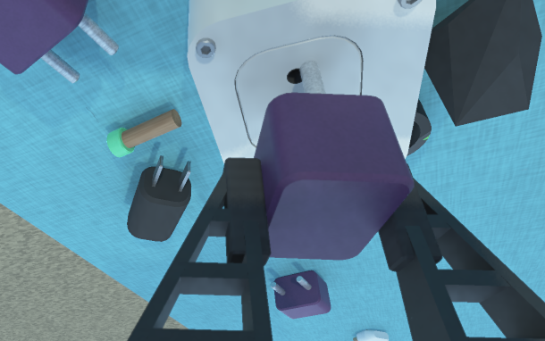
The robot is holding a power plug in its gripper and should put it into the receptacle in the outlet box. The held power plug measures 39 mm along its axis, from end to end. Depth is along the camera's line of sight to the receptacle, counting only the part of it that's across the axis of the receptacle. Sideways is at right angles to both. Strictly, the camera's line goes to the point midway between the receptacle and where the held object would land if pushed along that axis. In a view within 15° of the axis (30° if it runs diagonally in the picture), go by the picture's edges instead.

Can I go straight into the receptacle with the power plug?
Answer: No. Turn the power plug 19 degrees anticlockwise, as seen from its tail end. Shift the power plug 2.7 mm further from the camera. Then push it straight in.
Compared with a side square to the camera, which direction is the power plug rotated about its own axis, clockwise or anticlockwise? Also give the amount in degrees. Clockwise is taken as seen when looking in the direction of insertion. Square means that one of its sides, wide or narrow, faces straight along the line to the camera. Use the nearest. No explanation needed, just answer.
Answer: 23 degrees clockwise
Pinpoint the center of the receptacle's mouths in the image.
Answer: [299, 103]
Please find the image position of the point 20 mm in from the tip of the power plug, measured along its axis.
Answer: [310, 154]
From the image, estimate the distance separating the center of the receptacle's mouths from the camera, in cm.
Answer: 11.6 cm
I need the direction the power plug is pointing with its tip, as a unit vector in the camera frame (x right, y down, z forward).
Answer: [0.03, -0.81, 0.59]
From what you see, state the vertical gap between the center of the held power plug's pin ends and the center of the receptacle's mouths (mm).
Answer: 0.1
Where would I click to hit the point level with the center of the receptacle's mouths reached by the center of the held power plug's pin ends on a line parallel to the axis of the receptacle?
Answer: [298, 96]
